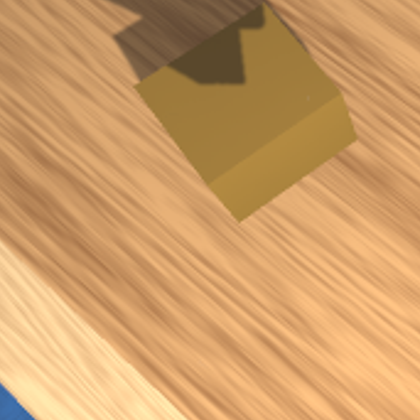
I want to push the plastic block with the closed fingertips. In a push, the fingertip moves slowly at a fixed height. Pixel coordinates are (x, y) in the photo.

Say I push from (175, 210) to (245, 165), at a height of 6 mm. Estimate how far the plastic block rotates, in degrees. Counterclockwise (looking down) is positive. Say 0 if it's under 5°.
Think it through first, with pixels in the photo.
In the photo, it goes mostly right.
The center of mass is at (251, 114). Projected to the push's height, it's at (261, 130).
The push's line passes below the center of mass.
Pushing right, below the center of mass, turns it counterclockwise.
Answer: 29
